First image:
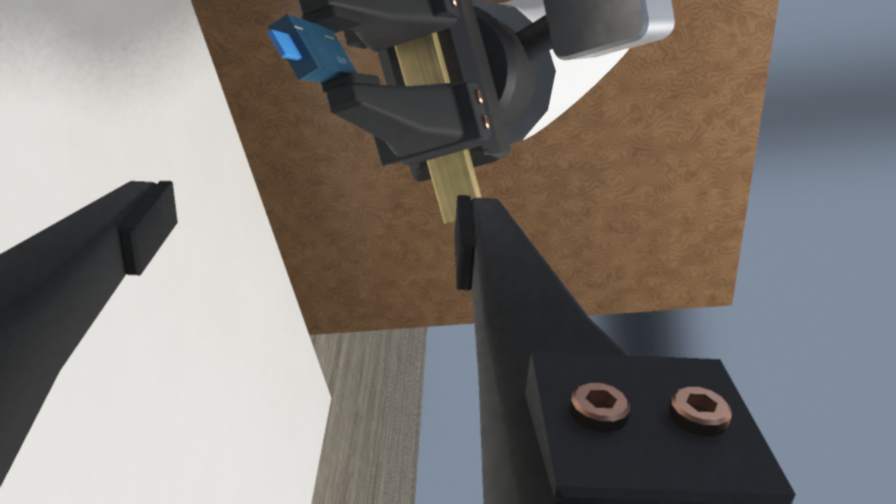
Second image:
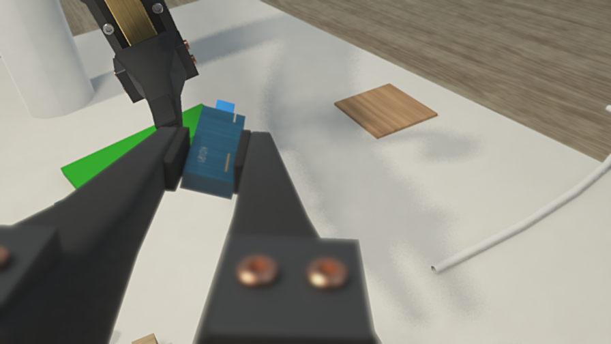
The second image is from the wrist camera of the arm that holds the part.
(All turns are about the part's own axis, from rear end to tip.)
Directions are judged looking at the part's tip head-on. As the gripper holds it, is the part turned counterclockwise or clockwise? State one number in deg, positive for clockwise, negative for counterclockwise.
-14

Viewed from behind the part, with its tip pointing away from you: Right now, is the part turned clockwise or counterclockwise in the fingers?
clockwise

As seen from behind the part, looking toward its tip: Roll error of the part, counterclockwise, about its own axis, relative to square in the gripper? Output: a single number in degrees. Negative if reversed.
-14

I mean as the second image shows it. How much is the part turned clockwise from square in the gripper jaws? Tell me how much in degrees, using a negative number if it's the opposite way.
14
